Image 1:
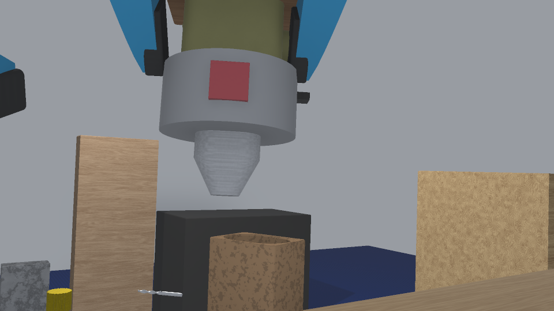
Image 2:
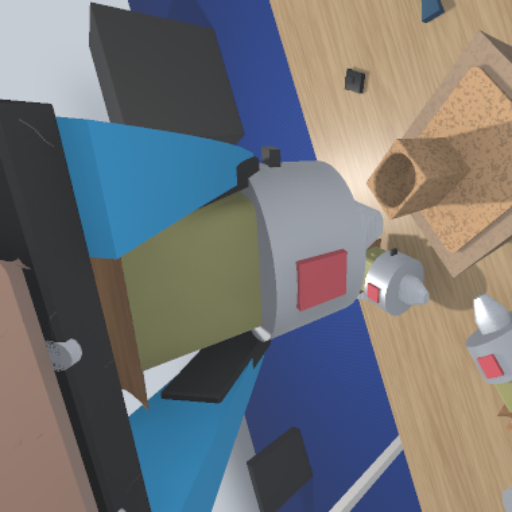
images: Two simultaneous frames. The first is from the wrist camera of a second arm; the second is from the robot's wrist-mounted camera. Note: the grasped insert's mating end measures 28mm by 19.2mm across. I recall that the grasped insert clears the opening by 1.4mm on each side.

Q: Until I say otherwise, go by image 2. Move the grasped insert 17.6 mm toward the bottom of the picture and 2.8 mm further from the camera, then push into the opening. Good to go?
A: No. That move goes the wrong way. Tilt the grasped insert's rear end 3° toward the bottom of the picture and 5° nearer to the camera, pivoting on its leading end. Twist it 38° clockwise, as seen from its rear end. Move the grasped insert 17.6 mm toward the top of the picture and 2.8 mm further from the camera. Then slide it straight in.
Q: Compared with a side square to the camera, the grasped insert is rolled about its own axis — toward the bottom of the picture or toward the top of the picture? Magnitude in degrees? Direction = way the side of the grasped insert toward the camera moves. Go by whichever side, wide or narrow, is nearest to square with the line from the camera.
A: 26° down
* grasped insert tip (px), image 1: (224,195)
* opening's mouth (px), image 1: (257,238)
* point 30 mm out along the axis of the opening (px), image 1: (260,170)
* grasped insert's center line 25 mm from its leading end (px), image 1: (228,137)
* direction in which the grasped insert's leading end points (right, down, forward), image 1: [-0.04, 0.99, -0.14]
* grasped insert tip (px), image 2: (377,223)
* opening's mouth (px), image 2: (393,181)
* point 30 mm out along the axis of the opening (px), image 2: (344,189)
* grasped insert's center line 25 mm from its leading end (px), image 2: (325,234)
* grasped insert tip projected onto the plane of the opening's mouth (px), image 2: (405,214)
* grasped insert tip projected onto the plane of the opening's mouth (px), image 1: (223,240)
